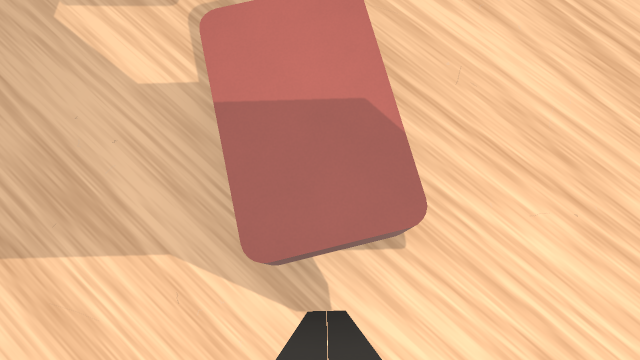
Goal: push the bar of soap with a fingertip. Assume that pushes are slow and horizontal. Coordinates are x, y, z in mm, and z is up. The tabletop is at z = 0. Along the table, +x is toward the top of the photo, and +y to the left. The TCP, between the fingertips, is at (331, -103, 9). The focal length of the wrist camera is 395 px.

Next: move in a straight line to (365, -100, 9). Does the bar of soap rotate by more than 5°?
No
